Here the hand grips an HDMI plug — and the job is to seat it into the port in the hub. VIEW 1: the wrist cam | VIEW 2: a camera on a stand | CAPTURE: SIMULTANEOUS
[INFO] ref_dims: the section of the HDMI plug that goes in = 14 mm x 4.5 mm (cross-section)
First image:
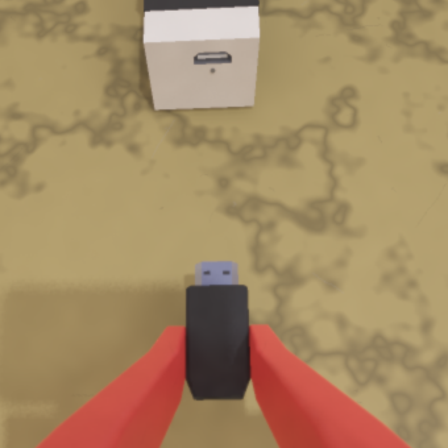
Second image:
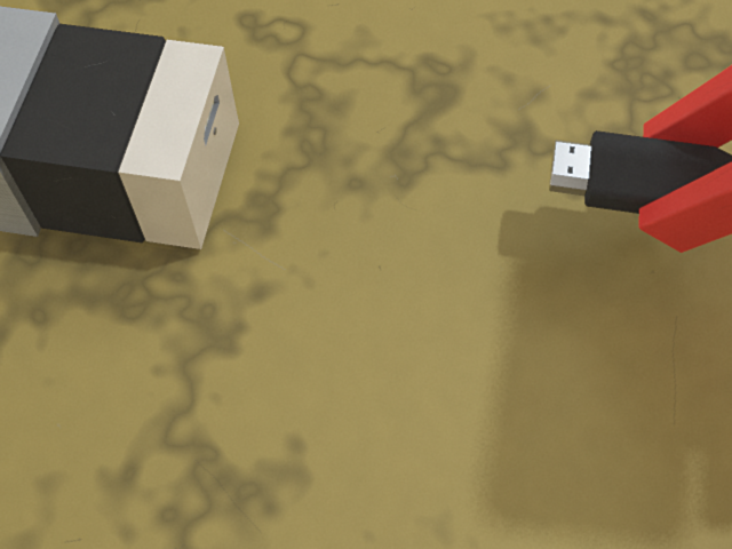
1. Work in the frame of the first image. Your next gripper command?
It's lined up and straight, so slide it straight in.
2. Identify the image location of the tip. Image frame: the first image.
(216, 264)
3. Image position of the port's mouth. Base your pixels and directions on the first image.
(212, 58)
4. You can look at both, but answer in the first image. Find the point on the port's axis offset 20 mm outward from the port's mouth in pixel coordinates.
(213, 100)
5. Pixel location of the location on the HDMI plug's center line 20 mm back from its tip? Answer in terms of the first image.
(217, 321)
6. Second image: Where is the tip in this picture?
(552, 162)
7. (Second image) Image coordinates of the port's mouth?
(211, 117)
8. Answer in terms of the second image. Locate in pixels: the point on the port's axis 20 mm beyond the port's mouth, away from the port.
(287, 128)
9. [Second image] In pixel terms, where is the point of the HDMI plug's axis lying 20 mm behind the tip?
(633, 174)
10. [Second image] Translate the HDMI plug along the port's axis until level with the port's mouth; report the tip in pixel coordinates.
(211, 117)
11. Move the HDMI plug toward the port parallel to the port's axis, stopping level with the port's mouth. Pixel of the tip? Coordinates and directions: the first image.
(212, 58)
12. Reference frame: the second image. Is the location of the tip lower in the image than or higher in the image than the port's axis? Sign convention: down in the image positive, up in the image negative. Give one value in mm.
-0.1
